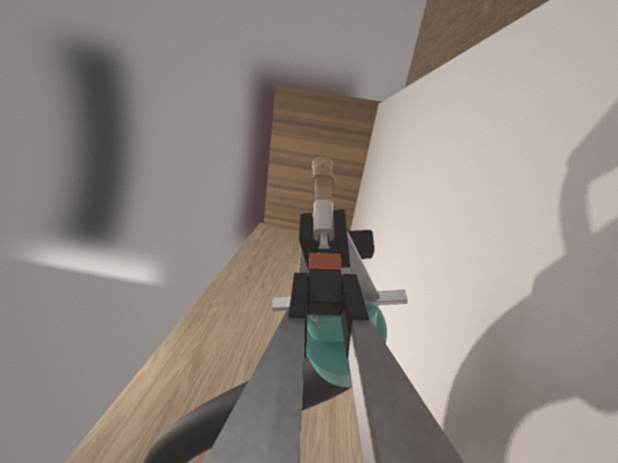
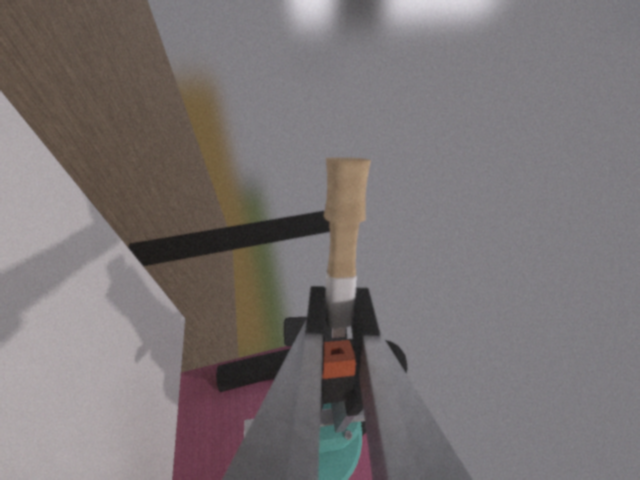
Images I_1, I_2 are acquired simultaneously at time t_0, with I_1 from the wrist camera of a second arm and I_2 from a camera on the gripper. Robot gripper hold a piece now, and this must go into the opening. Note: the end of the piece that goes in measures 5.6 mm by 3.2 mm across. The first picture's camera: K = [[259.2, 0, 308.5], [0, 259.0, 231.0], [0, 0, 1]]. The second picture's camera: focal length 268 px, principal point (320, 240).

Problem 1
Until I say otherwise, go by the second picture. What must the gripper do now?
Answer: It's lined up and straight, so guide it straight in.
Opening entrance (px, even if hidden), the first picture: (324, 260)
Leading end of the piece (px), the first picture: (323, 246)
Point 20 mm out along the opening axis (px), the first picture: (323, 229)
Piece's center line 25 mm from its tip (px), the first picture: (323, 211)
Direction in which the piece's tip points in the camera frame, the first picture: [-0.02, 0.74, -0.68]
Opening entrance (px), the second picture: (336, 351)
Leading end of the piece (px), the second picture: (337, 334)
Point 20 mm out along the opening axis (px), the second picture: (339, 312)
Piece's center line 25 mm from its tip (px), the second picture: (340, 282)
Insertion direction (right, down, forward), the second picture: [-0.02, 0.93, 0.37]
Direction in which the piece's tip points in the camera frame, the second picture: [-0.02, 0.93, 0.37]
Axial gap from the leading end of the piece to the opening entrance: 8.8 mm
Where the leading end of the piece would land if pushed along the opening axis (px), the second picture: (336, 351)
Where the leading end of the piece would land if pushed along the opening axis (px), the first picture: (324, 261)
